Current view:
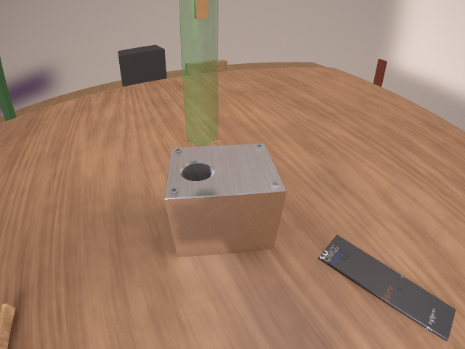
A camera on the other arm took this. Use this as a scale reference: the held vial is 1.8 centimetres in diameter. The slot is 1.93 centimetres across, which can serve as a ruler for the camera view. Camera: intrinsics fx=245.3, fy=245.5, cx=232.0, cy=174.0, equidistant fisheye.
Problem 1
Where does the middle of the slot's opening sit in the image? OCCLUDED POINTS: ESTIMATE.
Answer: [197, 170]
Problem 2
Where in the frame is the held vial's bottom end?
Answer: [202, 138]
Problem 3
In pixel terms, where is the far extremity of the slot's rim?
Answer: [196, 161]
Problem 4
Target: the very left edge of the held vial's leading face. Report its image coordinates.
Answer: [188, 139]
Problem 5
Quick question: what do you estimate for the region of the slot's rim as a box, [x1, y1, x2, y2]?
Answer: [182, 161, 212, 179]
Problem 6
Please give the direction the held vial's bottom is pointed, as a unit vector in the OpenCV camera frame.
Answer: [-0.02, 0.80, 0.60]
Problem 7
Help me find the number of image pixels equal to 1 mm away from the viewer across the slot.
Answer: 0.9
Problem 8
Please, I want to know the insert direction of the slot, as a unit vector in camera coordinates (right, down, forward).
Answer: [-0.02, 0.80, 0.60]
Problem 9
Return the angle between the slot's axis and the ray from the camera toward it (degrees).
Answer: 54
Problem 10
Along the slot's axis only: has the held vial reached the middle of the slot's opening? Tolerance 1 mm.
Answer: No
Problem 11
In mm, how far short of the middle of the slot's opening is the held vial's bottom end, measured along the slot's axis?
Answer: 22.9 mm
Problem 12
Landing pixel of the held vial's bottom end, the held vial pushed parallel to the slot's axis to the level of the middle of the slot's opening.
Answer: [204, 170]
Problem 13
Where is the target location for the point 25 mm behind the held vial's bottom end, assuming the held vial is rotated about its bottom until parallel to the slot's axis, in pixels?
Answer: [200, 96]
